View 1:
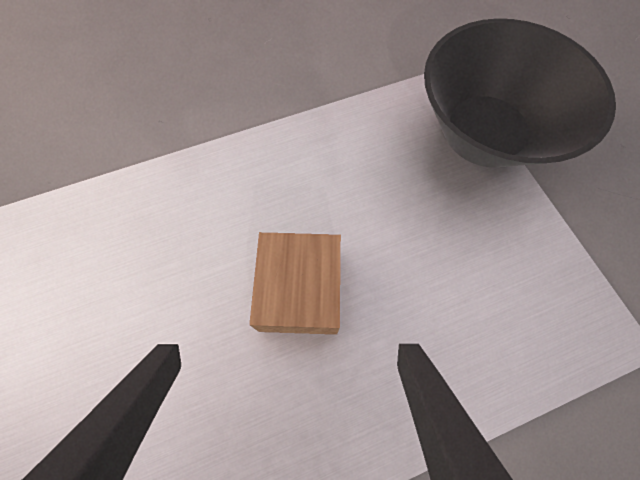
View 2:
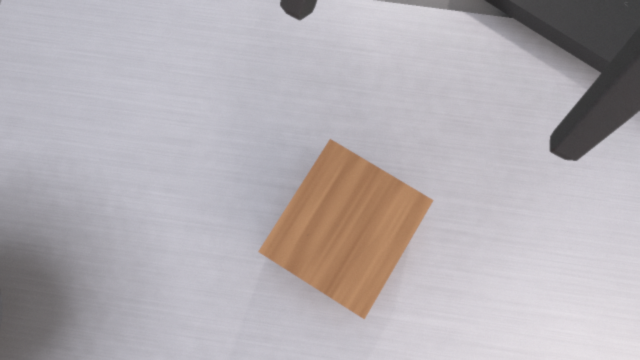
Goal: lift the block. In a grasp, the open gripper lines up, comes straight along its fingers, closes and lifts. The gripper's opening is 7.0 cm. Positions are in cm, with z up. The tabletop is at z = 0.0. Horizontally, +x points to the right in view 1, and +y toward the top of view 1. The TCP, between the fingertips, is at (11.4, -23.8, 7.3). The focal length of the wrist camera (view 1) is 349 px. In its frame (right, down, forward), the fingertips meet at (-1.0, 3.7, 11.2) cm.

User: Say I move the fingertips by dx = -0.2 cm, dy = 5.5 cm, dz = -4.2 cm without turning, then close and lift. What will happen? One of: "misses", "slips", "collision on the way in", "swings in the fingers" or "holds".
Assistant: misses
